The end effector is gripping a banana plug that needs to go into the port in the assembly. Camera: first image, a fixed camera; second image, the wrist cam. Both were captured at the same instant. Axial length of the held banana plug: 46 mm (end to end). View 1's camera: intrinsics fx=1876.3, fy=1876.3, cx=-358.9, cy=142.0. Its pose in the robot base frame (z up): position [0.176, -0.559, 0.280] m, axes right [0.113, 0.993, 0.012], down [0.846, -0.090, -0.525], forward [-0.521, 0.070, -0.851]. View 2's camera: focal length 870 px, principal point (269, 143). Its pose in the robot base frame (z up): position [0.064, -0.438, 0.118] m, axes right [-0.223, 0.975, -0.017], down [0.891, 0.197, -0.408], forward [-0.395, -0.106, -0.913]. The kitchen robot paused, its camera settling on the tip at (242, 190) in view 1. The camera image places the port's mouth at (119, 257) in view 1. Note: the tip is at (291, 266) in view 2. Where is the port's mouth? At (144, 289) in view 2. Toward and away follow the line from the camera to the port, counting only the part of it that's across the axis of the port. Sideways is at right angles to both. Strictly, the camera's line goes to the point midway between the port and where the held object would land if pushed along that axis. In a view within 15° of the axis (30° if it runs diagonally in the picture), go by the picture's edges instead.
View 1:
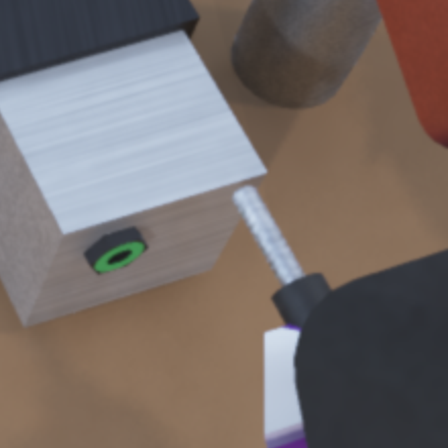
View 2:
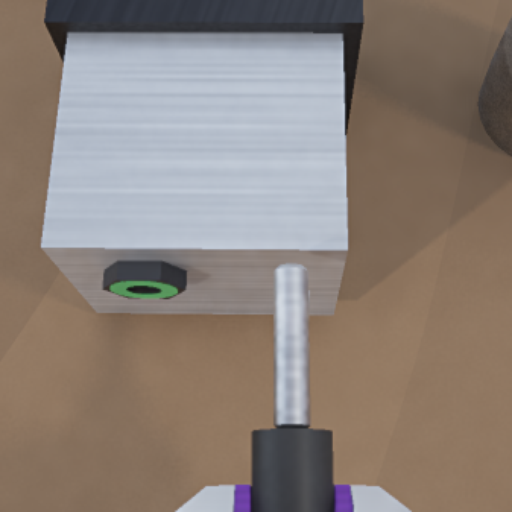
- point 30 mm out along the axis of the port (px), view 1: (204, 418)
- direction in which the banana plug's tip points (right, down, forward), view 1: [-0.33, -0.82, 0.46]
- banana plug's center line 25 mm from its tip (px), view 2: (292, 501)
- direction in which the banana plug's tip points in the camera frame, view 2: [0.00, -0.93, 0.37]
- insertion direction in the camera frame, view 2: [0.01, -0.91, 0.41]
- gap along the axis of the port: 0.2 mm
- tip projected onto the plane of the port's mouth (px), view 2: (291, 264)
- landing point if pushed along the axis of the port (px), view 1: (241, 189)
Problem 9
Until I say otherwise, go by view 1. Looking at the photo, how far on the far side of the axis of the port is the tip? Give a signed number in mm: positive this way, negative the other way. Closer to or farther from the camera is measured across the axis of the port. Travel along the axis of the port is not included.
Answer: -2.2
